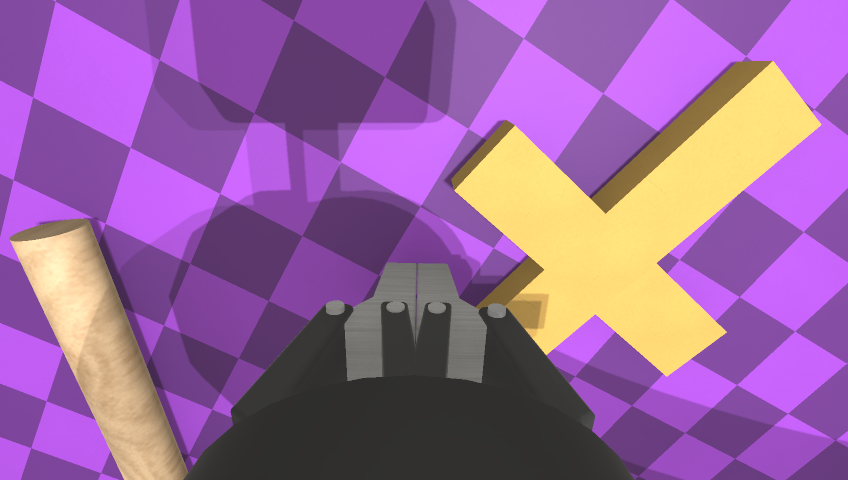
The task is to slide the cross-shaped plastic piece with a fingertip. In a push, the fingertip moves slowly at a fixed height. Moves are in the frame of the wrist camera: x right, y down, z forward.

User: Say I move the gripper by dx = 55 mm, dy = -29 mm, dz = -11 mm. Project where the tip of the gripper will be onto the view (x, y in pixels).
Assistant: (596, 196)

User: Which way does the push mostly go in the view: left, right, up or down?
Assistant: right

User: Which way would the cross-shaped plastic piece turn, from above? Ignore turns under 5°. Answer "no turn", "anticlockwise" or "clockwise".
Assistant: clockwise
